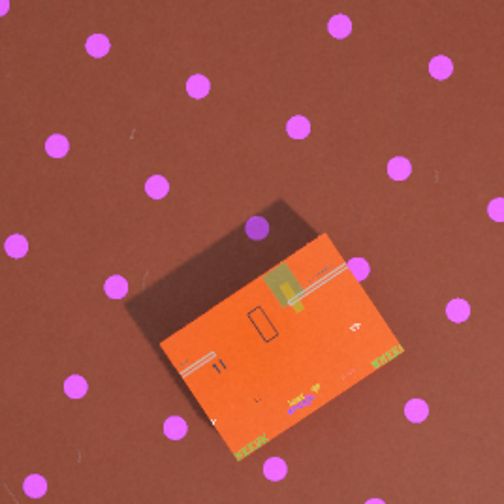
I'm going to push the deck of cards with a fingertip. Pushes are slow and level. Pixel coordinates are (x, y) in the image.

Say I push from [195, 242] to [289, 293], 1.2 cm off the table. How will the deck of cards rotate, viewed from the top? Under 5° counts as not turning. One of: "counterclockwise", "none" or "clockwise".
clockwise
